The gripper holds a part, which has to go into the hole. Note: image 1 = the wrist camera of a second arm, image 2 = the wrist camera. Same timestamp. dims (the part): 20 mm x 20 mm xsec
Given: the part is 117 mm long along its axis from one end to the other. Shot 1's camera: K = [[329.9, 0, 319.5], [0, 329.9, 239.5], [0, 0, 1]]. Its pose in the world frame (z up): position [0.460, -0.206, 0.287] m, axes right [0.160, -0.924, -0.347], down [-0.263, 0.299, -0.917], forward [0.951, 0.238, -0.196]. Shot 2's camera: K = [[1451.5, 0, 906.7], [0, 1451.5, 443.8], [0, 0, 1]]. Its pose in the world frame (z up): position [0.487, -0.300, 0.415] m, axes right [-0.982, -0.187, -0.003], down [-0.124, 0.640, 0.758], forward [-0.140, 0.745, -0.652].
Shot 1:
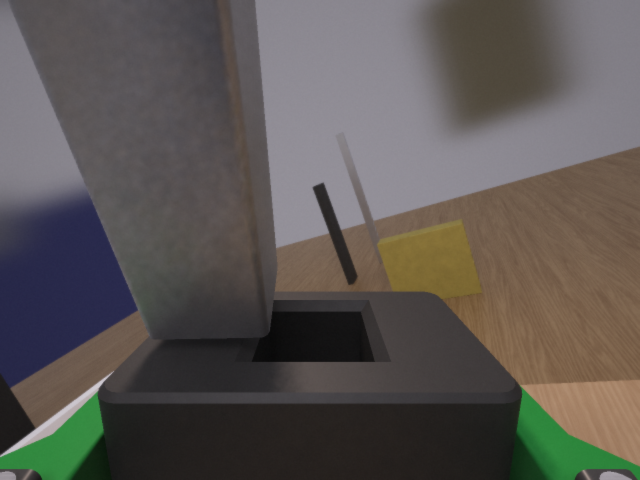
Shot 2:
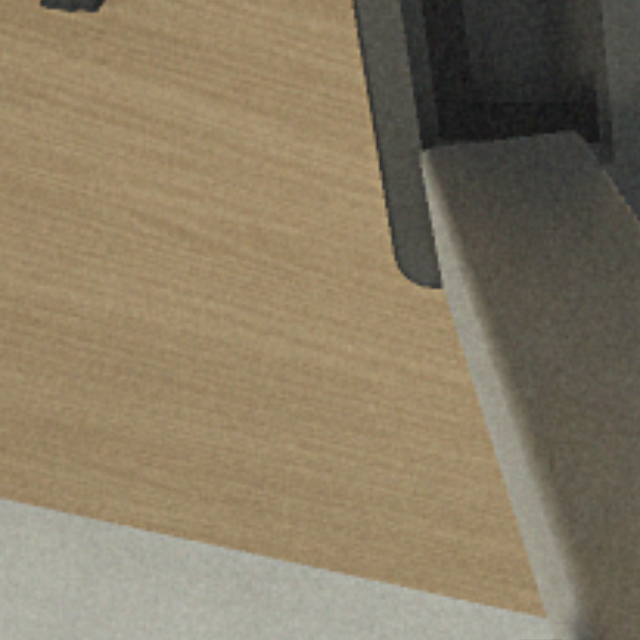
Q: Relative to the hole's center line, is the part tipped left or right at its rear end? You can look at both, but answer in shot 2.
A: Right
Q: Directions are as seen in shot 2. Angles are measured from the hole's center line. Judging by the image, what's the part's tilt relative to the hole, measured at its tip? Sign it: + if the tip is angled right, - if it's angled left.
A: -21°
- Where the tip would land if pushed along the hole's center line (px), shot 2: (523, 200)
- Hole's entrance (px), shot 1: (314, 325)
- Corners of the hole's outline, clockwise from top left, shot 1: (268, 303), (361, 303), (376, 354), (249, 354)
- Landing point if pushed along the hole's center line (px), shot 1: (223, 324)
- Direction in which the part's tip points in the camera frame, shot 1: [-0.01, 0.83, 0.56]
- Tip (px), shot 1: (221, 296)
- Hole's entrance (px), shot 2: (508, 66)
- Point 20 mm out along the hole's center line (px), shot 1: (313, 223)
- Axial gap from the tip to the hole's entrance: 5.9 mm
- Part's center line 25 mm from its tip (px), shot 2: (546, 286)
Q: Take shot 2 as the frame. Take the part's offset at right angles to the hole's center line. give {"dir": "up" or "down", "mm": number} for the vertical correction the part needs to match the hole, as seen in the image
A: {"dir": "up", "mm": 17.6}
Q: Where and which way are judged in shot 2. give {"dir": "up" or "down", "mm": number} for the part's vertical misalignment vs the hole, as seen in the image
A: {"dir": "down", "mm": 17.6}
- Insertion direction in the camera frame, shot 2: [-0.01, -0.49, 0.87]
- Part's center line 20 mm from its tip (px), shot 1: (200, 201)
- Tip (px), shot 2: (513, 215)
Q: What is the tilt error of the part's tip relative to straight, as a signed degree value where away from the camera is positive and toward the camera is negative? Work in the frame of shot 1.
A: +21°
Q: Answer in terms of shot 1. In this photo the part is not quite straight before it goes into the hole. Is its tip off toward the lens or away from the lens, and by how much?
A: Away from the lens, 21°
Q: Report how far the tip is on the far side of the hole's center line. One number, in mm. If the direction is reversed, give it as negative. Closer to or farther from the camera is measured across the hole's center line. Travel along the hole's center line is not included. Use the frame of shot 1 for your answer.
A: 3.0
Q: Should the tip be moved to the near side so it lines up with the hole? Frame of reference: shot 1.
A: Yes
